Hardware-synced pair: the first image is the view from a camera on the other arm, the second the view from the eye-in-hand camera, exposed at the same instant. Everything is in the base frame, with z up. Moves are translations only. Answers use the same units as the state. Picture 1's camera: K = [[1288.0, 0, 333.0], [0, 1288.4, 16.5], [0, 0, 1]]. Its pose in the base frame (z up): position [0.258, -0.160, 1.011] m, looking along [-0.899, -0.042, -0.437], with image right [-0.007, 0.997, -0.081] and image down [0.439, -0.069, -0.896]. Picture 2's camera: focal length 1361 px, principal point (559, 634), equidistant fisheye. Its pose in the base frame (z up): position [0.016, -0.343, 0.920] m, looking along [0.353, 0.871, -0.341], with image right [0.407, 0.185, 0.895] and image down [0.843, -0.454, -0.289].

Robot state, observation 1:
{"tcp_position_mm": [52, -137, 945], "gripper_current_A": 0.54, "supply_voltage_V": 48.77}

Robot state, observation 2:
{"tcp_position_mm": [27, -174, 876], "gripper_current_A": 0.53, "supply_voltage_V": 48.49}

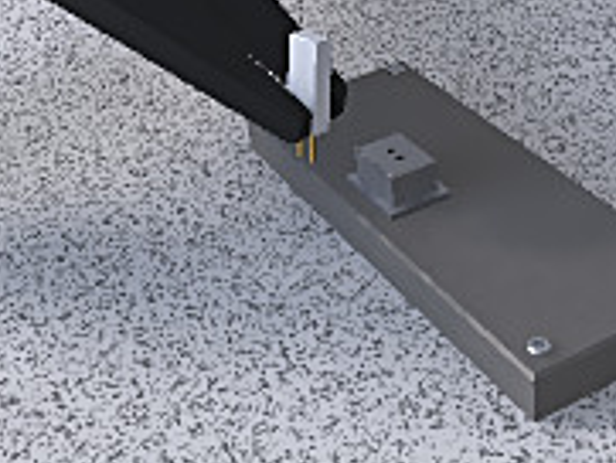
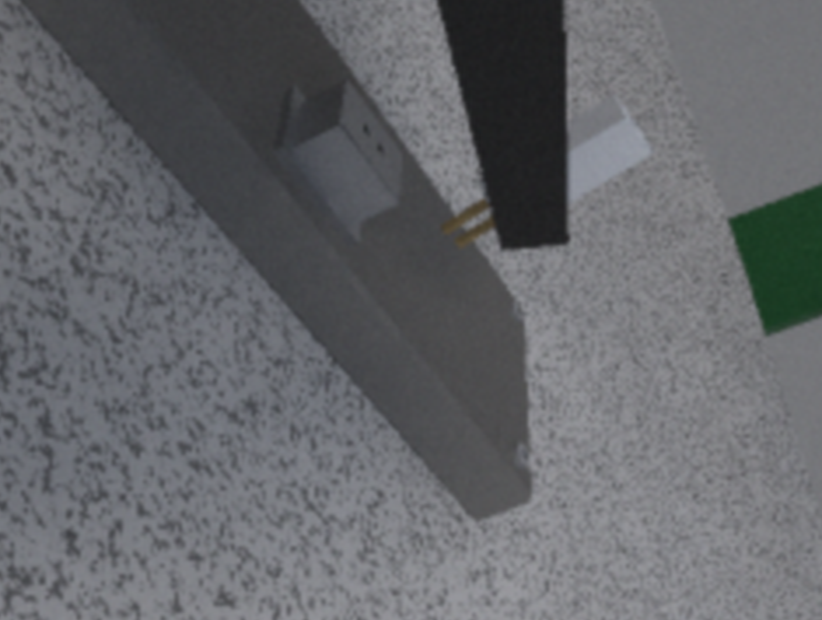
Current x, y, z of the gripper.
[27, -174, 876]
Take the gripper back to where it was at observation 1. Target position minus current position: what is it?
[25, 37, 69]
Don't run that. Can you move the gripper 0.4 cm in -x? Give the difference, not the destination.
[-4, 0, 0]
